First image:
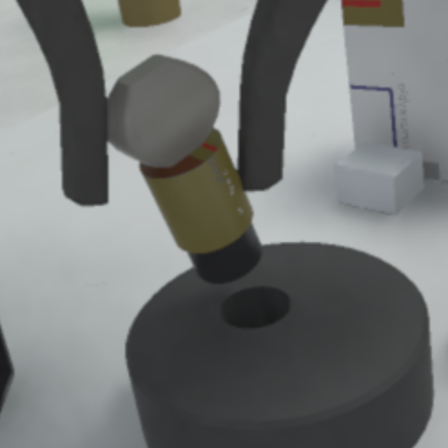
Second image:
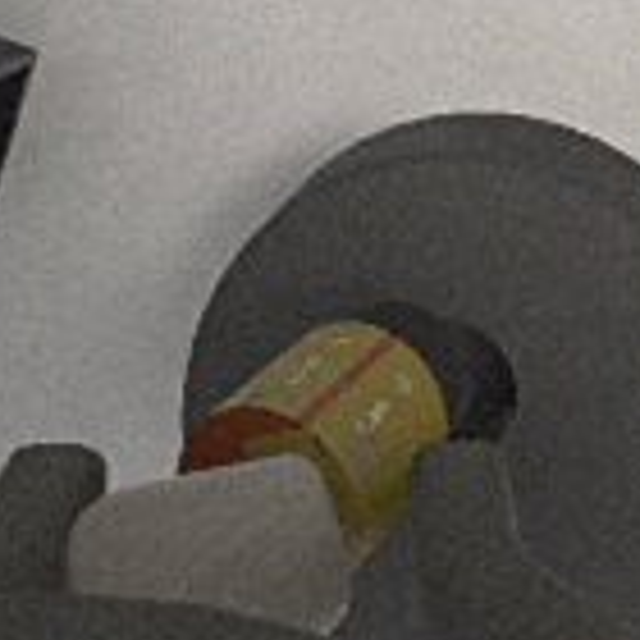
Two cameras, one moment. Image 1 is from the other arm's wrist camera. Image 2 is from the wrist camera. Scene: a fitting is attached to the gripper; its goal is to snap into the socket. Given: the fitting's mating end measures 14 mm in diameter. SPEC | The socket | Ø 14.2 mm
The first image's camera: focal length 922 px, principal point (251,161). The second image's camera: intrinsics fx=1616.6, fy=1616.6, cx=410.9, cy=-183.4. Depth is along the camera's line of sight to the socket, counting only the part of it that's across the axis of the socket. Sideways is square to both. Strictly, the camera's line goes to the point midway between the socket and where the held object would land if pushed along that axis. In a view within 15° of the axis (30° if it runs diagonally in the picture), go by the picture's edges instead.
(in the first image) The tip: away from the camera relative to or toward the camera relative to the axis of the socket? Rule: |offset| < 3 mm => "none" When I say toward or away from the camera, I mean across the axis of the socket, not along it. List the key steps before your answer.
The first image: tip at (230,260), socket at (255,306)
The second image: tip at (403,371), socket at (444,390)
Let g be the gap along the axis, d the offset away from the first image's camera, and s the offset to the right in the first image
s ≈ -3.5 mm
In the first image it looks 9.6 mm out along the axis: 0.83 g + 0.56 d + 0.01 s = 9.6
In the second image it looks 0.0 mm out along the axis: 0.4 g - 0.91 d - 0.15 s = 0.0
Solving: g = 8.7 mm, d = 4.4 mm
=> away
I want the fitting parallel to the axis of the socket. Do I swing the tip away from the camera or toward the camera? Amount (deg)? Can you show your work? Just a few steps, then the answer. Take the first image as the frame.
If it were straight, the fitting would be seen about 59° from end-on
It's seen about 54° from end-on
Its rear end leans 59 - 54 = 5° toward the camera, so its tip points away from the camera
=> toward, 5°
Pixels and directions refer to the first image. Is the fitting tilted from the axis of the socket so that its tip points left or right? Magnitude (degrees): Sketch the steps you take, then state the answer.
Tip at (230,260)
30 mm back along its center line: (173,136)
If it were straight, that would be at (206,121)
The difference has a component of 34.5 px left
At about 5.51 px/mm, that's 34.5 / 5.51 = 6.3 mm
Its rear end leans asin(6.3 / 30) = 12° that way, so its tip points right
=> right, 12°
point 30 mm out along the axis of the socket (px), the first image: (233,170)
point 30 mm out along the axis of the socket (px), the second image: (384,535)
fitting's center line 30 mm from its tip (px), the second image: (244,528)
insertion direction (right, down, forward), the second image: [0.18, -0.04, 0.98]
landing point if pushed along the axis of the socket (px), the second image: (419,337)
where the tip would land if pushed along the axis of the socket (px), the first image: (236,297)
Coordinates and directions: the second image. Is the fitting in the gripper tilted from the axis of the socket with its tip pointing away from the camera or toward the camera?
toward
